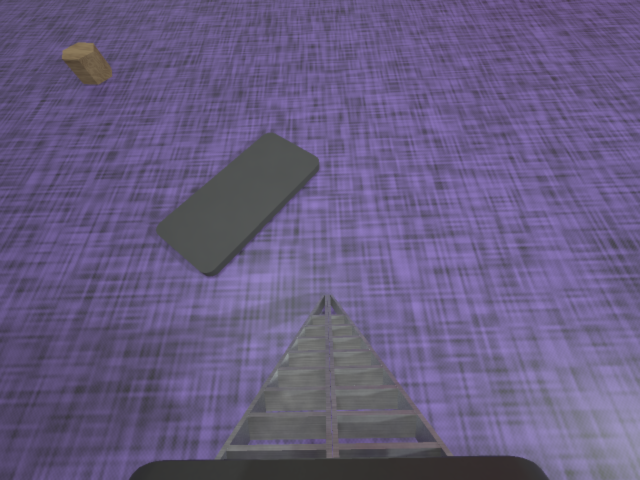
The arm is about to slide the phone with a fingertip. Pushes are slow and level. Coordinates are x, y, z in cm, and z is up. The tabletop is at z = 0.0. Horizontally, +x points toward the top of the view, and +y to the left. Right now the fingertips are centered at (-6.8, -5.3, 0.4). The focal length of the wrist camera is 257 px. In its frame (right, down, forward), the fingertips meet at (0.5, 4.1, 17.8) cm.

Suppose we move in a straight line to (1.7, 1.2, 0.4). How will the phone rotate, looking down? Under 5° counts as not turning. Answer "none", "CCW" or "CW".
none

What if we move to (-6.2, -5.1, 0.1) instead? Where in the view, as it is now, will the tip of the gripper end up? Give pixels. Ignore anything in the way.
(324, 291)

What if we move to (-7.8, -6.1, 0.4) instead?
(340, 314)

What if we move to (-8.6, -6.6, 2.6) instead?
(349, 320)

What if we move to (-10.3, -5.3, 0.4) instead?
(328, 355)
